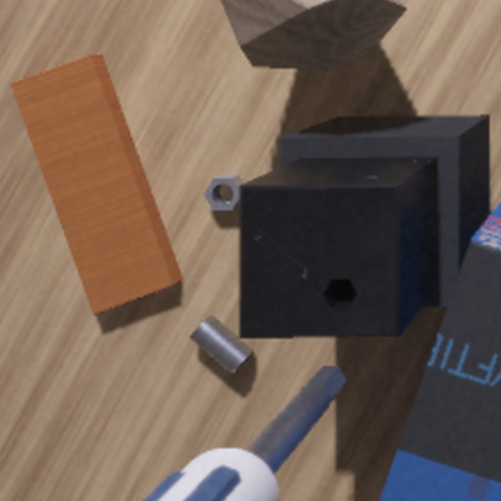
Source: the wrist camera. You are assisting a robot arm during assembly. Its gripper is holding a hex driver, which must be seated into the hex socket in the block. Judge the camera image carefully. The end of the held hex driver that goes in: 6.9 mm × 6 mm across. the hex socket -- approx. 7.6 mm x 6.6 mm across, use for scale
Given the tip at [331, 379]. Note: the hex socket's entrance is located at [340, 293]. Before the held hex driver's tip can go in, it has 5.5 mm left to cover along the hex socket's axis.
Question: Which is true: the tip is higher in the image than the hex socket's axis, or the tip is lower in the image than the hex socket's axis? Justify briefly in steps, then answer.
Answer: Tip at [331, 379], hex socket at [340, 293]
Gap along the axis ≈ 5.5 mm
Pushed straight in, it lands at [339, 369]
Its miss has a component of 76.3 px toward the bottom of the picture
Scale that way ≈ 4.52 px/mm
Offset = 76.3 / 4.52 = 16.9 mm
Answer: lower
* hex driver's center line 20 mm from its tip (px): [295, 420]
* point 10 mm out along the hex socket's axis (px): [324, 308]
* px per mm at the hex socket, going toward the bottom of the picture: 4.5
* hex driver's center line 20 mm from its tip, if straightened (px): [295, 420]
